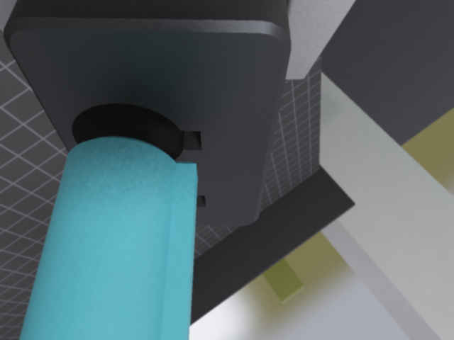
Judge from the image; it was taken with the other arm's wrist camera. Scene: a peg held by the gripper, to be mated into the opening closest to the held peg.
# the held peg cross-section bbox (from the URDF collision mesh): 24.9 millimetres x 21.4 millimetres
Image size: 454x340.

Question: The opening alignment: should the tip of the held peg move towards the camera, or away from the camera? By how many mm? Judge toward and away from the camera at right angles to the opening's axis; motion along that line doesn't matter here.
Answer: 0.0 mm
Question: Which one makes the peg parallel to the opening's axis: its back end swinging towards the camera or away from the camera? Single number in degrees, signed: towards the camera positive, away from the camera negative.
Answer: 0
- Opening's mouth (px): [129, 140]
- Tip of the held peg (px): [125, 165]
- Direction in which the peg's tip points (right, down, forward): [0.01, -0.85, 0.53]
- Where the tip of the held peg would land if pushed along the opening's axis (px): [129, 140]
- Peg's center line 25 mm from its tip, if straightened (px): [103, 294]
